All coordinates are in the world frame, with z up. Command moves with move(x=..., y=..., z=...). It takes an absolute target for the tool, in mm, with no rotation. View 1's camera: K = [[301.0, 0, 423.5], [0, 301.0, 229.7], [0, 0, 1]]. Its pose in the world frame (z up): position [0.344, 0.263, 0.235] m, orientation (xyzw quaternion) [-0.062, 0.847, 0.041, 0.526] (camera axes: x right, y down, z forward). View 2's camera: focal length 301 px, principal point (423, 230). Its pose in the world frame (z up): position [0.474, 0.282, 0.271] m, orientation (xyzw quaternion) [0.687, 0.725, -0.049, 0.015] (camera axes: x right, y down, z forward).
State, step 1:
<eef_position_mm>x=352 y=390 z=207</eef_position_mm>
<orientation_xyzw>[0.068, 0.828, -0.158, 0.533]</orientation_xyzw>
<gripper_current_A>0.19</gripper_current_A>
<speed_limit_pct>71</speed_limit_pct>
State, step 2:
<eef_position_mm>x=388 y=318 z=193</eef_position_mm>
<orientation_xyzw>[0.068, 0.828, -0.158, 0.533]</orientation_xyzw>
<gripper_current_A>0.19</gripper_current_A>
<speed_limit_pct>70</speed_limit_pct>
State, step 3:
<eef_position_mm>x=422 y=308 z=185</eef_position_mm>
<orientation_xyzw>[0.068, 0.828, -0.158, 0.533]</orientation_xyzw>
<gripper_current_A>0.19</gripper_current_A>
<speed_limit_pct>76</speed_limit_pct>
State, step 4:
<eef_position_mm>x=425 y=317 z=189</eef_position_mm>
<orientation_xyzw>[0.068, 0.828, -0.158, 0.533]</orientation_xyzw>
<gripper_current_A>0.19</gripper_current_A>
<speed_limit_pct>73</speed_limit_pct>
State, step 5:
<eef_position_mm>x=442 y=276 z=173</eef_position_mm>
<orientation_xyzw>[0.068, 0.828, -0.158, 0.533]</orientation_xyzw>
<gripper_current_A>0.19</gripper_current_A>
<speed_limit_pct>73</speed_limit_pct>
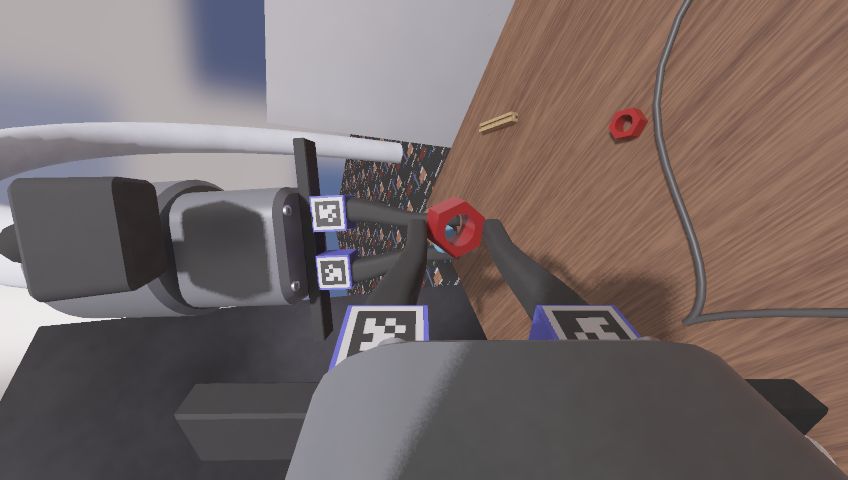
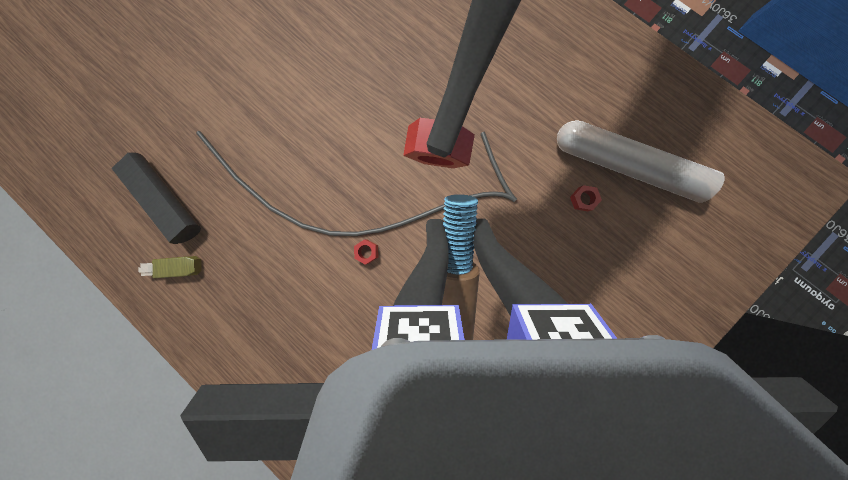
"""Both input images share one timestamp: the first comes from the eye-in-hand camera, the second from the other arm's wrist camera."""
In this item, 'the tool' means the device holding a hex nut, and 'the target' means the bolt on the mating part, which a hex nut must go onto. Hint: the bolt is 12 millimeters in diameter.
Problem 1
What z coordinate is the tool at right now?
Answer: 173
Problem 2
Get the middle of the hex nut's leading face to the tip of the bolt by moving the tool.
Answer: move(x=453, y=285, z=167)
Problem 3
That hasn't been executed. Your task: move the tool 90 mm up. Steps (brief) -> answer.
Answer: Now at x=442 y=276 z=173
Move by x=0 y=0 z=90
x: 442 + 0 = 442
y: 276 + 0 = 276
z: 173 + 90 = 263
Answer: move(x=442, y=276, z=263)
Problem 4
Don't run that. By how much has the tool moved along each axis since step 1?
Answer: x=90 y=-114 z=-34
